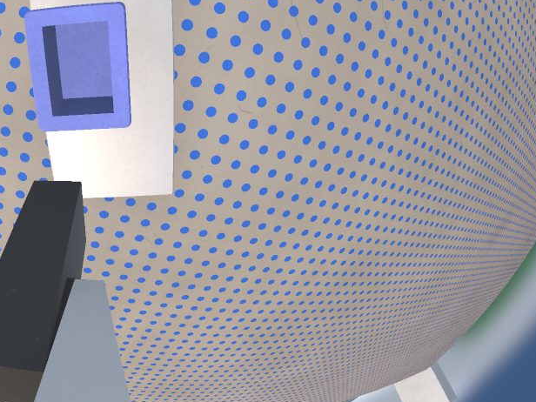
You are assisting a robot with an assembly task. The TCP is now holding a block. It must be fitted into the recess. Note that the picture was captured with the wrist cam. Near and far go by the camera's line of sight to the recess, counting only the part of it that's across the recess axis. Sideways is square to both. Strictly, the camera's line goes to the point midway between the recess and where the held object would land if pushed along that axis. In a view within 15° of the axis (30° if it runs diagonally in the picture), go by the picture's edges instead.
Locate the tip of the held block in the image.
(61, 212)

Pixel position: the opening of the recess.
(78, 70)

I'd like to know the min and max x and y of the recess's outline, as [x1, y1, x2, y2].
[41, 20, 113, 116]

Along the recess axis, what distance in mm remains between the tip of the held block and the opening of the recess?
Hard to tell when looking along the axis: probably 7 to 18 mm. A look from the side would help.

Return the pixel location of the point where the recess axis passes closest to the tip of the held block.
(71, 81)

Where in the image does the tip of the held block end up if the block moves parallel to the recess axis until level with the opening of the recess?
(67, 189)

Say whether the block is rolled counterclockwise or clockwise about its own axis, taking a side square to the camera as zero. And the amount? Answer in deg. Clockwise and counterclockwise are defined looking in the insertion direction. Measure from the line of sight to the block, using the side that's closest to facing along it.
18° counterclockwise

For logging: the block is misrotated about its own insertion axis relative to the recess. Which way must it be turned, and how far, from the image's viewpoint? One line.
counterclockwise 3 degrees

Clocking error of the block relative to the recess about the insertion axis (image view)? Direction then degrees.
CW 3 deg

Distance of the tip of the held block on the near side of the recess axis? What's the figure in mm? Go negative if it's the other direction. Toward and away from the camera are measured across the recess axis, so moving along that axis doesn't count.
-30.6

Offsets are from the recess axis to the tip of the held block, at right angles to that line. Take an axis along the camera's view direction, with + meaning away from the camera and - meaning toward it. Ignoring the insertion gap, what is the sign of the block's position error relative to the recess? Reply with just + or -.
+
